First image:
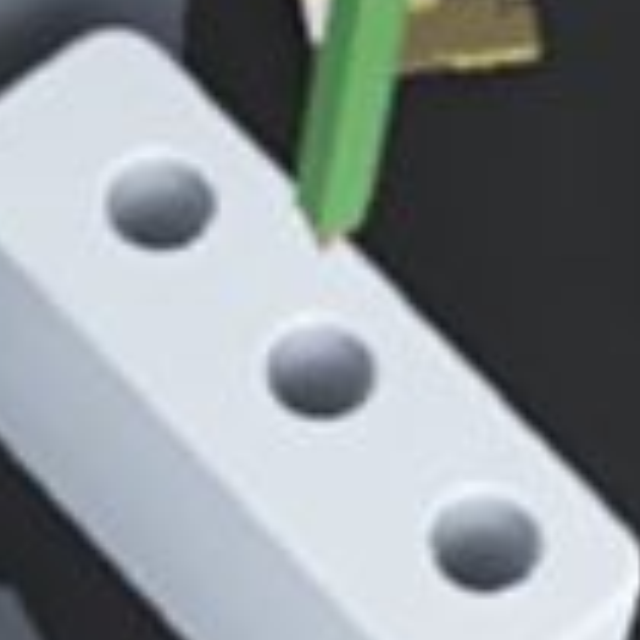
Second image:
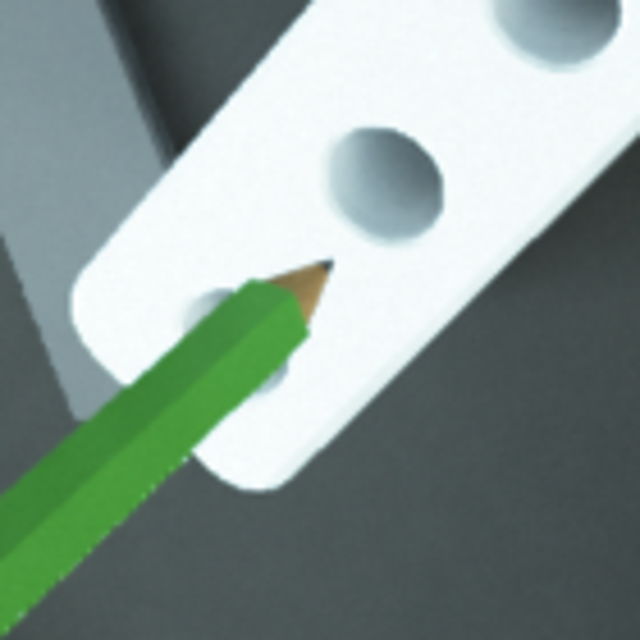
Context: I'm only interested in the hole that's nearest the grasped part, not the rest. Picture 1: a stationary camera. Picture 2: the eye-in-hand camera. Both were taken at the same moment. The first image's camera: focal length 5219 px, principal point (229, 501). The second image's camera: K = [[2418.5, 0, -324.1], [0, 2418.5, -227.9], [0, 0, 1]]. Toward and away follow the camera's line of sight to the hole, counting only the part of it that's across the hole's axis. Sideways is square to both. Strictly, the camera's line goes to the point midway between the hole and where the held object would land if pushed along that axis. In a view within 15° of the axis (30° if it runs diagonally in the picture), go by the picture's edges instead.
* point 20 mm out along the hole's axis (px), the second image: (290, 278)
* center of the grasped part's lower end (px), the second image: (331, 261)
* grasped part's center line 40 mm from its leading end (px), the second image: (67, 504)
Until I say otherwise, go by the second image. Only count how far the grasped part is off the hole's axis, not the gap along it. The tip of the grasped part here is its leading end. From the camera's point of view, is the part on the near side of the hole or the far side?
The near side.
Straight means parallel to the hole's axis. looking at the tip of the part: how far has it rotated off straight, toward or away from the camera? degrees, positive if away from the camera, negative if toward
-4°
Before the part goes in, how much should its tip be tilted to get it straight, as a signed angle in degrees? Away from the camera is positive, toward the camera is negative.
+4°
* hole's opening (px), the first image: (319, 367)
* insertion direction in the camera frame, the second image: [0.60, -0.24, 0.77]
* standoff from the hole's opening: 18 mm
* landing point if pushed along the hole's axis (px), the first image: (310, 339)
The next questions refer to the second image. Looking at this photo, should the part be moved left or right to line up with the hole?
It should be moved left.
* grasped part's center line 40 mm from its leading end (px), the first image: (358, 54)
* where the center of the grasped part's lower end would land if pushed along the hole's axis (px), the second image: (415, 176)
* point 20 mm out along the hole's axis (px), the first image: (332, 269)
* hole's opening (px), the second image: (383, 185)
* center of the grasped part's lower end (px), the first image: (322, 249)
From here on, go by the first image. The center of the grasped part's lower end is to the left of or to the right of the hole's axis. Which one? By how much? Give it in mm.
left, 1 mm
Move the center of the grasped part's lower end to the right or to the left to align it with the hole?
right
